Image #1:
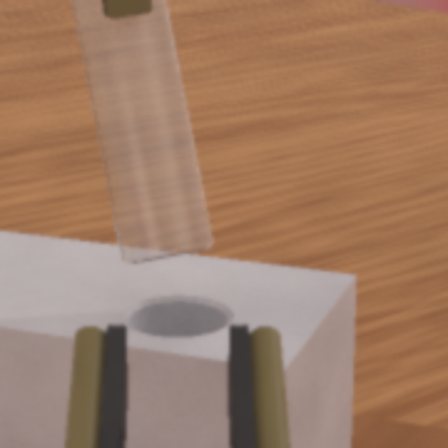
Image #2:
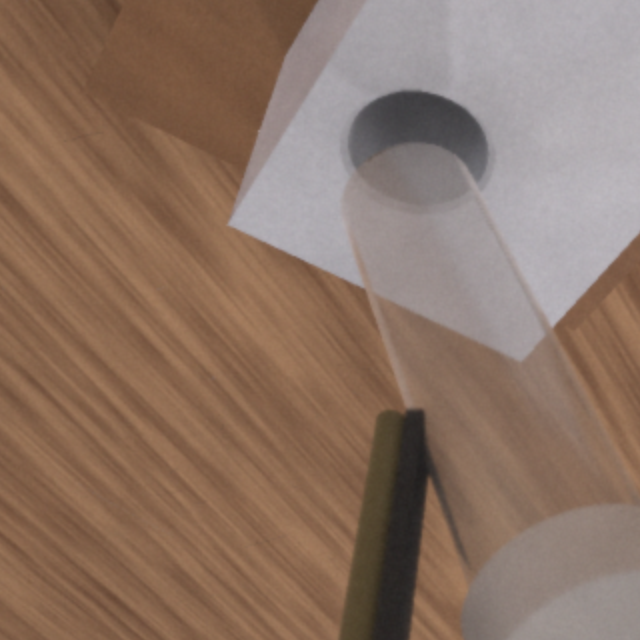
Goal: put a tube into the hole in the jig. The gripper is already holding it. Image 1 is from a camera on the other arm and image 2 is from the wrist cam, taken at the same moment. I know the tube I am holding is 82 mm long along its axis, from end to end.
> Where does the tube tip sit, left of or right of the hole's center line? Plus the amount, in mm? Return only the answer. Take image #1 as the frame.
2 mm left

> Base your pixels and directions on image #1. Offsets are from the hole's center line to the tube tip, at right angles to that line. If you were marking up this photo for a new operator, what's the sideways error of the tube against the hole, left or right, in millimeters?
Left, 2 mm

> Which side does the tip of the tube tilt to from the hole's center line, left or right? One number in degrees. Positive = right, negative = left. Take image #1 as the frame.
10

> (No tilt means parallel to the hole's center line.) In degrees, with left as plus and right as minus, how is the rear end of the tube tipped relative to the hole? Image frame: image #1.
+10°

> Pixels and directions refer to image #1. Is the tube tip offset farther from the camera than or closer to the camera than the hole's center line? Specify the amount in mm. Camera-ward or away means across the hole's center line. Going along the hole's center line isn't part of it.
0 mm

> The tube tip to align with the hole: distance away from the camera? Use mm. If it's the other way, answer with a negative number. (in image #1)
0

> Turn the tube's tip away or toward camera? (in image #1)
away
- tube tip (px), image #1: (168, 256)
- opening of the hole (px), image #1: (178, 315)
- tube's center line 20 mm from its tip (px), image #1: (149, 158)
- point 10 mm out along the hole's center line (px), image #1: (177, 269)
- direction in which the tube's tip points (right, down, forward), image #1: [0.19, 0.98, -0.02]
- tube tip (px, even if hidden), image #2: (407, 200)
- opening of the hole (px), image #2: (417, 154)
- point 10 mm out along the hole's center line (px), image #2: (409, 196)
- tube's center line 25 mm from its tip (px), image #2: (451, 301)
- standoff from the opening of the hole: 13 mm
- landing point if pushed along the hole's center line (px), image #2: (417, 144)
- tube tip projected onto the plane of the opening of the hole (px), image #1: (169, 316)
